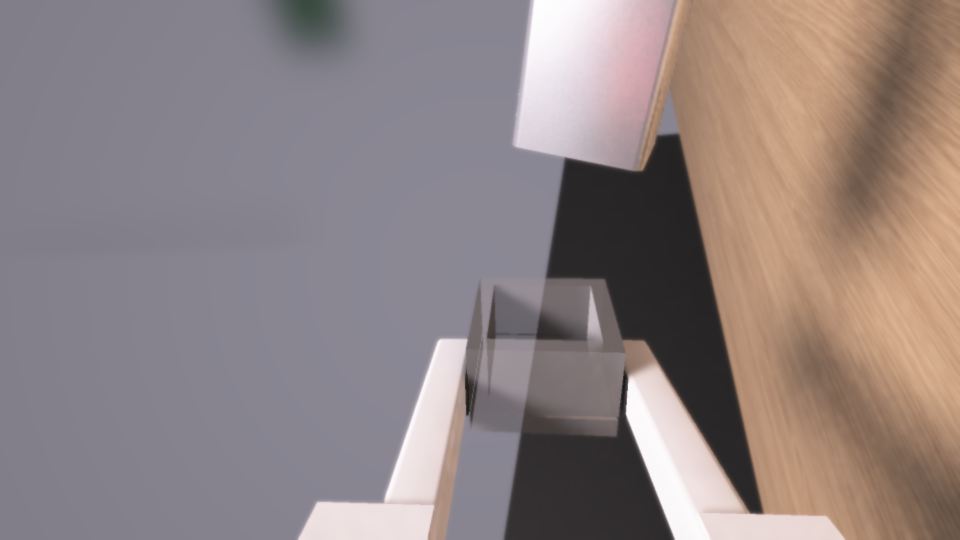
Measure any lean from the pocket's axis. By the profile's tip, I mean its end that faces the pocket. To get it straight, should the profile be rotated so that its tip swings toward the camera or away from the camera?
Toward the camera
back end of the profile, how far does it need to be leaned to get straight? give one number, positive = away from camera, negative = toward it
+2.3°
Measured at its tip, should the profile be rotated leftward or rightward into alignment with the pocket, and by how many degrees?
Rightward, 7.7°
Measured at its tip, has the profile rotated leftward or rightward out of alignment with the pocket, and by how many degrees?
Leftward, 7.7°
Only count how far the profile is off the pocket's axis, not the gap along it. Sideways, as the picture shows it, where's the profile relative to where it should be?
Too far right
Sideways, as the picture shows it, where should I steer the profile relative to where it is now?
Further left
